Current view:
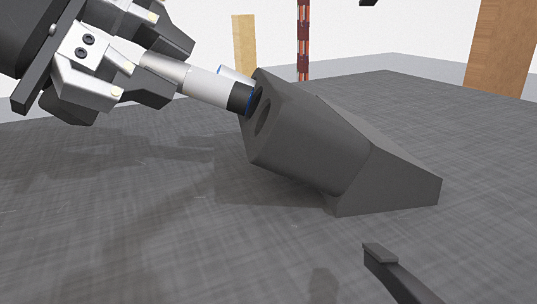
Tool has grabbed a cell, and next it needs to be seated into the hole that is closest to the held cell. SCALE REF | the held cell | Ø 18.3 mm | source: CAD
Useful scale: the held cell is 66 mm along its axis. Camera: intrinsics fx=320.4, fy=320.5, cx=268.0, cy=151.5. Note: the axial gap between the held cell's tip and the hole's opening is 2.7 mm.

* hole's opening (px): (253, 103)
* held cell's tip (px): (249, 101)
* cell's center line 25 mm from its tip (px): (209, 87)
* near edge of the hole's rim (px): (256, 105)
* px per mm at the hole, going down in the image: 1.7
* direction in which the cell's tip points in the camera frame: [0.94, 0.33, 0.03]
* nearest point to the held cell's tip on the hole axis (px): (249, 101)
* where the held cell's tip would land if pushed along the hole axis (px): (253, 103)
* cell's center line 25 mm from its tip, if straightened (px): (210, 83)
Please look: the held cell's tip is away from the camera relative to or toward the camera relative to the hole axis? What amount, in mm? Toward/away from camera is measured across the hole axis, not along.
Unclear from this view: somewhere between 8.0 mm toward and 4.0 mm away. A closer look or another angle would help.
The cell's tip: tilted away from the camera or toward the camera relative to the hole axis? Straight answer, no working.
toward
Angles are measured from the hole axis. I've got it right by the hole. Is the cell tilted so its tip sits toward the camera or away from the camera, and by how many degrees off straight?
Tip toward the camera, 16°
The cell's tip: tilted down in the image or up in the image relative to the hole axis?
up
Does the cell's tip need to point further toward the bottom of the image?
Yes
